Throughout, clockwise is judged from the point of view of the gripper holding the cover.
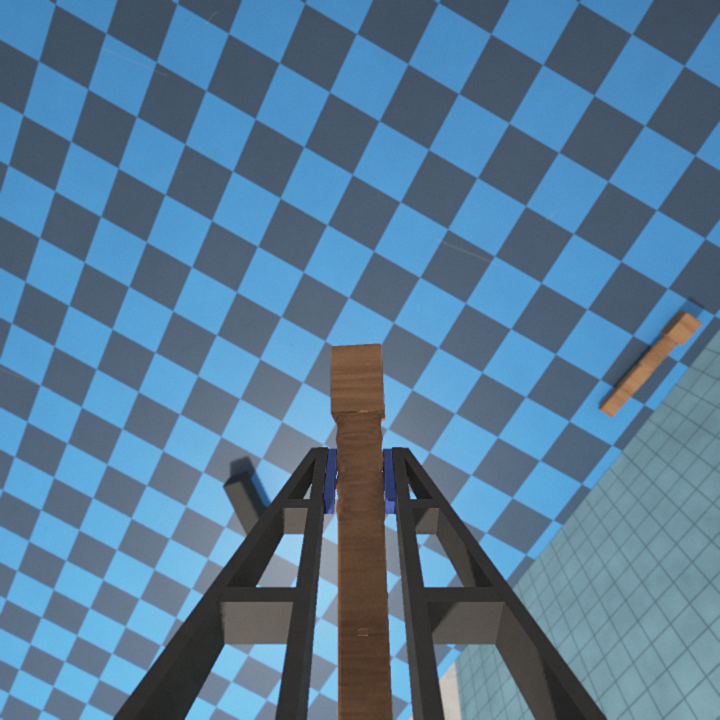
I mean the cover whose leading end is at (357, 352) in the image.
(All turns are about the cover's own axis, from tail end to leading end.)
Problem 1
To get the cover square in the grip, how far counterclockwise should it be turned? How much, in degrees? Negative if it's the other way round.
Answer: -5
